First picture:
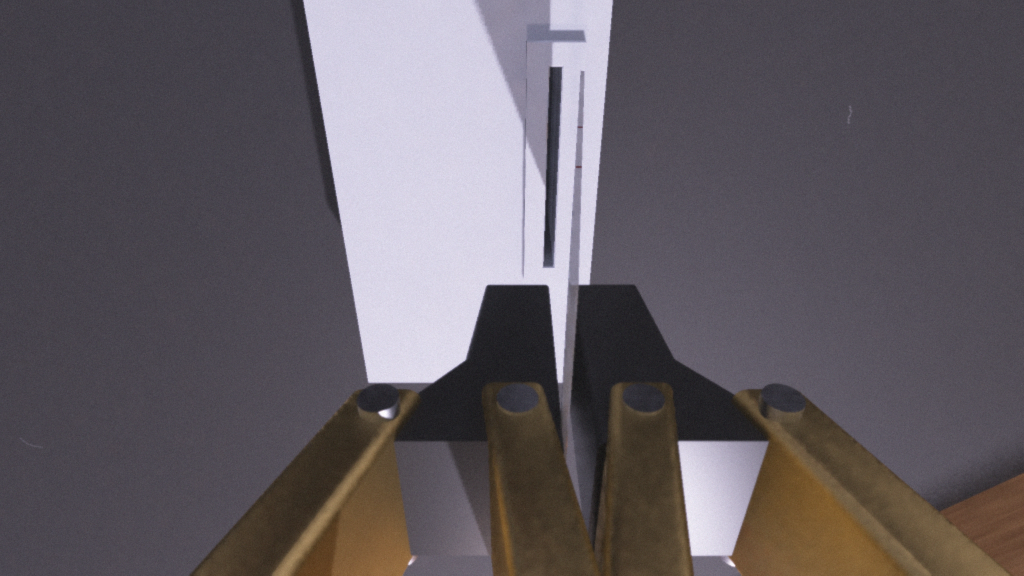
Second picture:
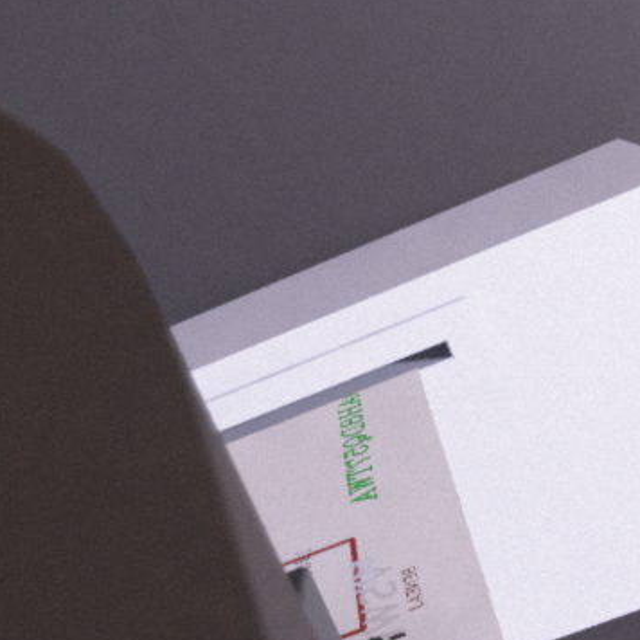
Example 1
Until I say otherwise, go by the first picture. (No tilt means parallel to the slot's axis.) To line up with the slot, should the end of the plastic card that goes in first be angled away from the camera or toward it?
toward

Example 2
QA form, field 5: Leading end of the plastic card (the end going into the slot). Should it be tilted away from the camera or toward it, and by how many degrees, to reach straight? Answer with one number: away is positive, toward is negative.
-1.6°

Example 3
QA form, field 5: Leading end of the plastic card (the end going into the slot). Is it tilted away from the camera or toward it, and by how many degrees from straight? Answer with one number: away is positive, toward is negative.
1.6°

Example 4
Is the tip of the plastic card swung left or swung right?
It's swung right.

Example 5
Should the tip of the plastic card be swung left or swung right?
It should be swung left.

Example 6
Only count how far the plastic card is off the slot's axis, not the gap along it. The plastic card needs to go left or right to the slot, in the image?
Left

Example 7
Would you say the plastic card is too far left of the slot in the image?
No

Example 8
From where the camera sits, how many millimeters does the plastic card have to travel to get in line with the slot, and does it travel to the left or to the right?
5.2 mm, to the left

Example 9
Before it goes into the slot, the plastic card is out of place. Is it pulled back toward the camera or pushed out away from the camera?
Pulled back
